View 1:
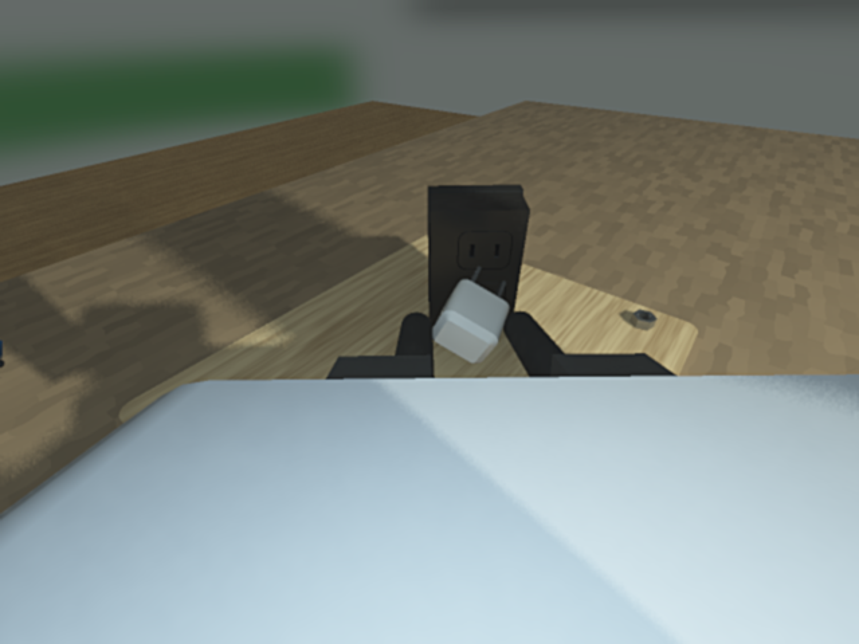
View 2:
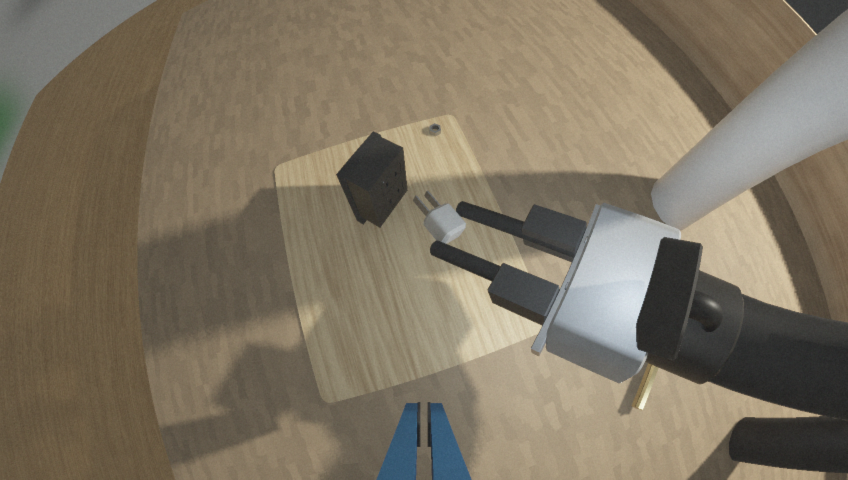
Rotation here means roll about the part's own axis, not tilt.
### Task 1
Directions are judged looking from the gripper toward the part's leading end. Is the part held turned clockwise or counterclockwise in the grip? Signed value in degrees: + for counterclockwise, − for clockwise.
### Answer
-24
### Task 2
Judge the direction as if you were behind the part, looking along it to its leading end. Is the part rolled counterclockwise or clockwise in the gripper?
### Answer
clockwise
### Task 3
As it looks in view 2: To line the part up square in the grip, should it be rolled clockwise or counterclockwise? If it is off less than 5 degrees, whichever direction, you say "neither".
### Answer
counterclockwise
